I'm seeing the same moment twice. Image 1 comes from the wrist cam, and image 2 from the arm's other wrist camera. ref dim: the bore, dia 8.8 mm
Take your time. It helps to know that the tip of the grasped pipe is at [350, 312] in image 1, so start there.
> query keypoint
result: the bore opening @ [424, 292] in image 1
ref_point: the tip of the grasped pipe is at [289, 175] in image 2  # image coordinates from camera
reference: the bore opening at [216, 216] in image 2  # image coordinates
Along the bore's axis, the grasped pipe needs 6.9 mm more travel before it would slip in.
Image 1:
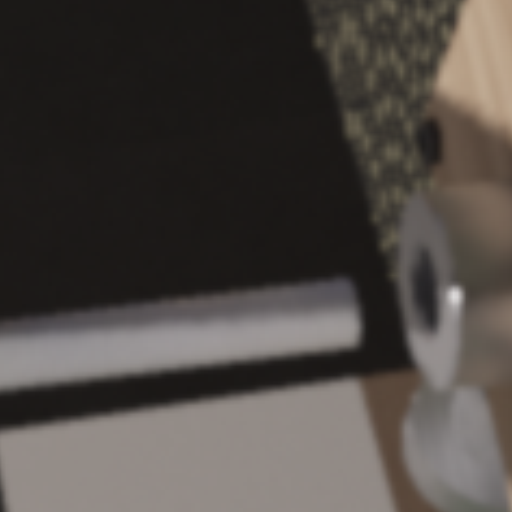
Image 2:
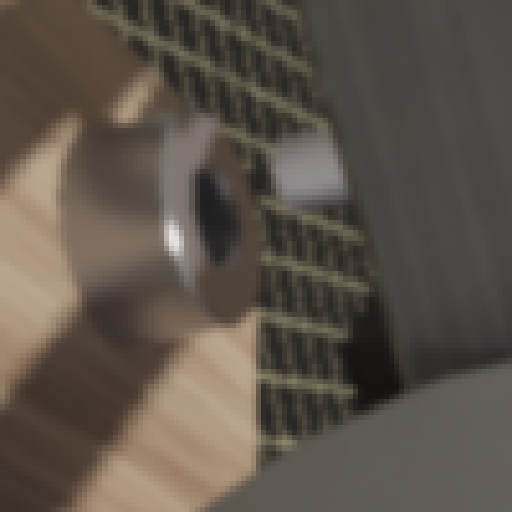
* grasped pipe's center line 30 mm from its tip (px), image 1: [51, 349]
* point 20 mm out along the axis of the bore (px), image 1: [221, 318]
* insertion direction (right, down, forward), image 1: [0.99, -0.12, -0.08]
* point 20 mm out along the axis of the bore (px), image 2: [430, 168]
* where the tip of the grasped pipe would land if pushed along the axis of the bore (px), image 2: [215, 191]
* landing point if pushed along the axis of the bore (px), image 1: [420, 303]

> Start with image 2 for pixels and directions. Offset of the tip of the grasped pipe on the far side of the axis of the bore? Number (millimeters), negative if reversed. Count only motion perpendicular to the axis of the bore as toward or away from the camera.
1.1

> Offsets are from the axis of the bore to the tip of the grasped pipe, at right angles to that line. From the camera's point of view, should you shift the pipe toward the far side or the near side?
The near side
